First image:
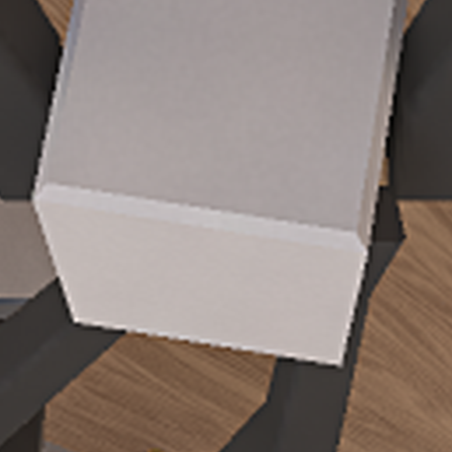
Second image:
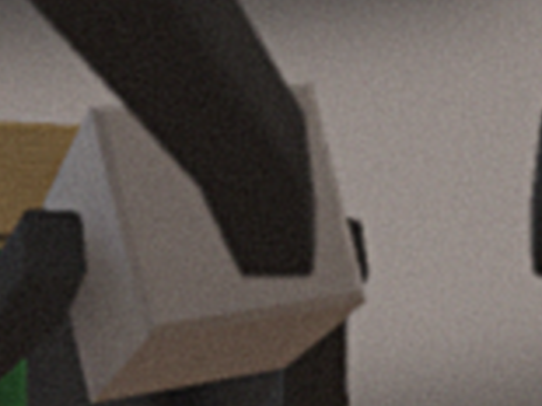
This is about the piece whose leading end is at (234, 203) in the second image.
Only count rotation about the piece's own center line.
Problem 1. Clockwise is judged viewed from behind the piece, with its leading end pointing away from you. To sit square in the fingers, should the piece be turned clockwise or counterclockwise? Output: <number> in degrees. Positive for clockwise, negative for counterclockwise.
-10
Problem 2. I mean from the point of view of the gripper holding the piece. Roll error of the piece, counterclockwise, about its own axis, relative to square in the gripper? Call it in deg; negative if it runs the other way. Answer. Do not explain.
-10
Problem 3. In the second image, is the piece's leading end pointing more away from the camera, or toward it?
Toward
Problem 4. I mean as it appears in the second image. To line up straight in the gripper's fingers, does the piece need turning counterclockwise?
No
